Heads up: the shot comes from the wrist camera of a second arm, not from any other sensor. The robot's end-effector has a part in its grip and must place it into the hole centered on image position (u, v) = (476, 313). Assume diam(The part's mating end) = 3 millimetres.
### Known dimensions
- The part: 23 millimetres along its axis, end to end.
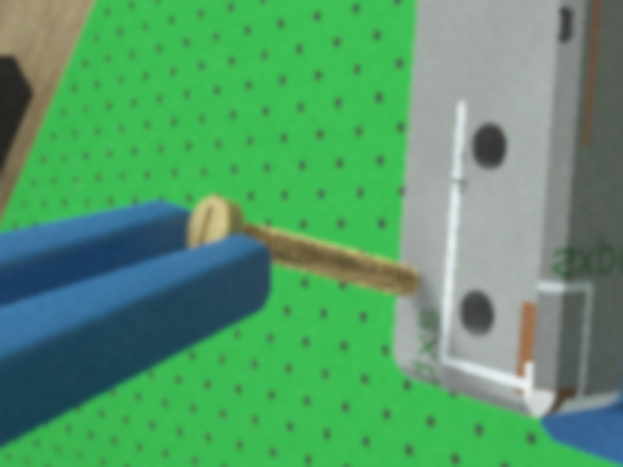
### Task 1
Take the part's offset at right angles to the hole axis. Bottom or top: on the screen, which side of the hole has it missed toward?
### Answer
top
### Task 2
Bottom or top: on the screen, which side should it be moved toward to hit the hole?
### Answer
bottom
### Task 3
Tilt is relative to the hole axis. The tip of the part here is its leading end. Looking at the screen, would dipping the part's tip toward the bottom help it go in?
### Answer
No
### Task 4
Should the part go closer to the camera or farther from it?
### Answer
Closer
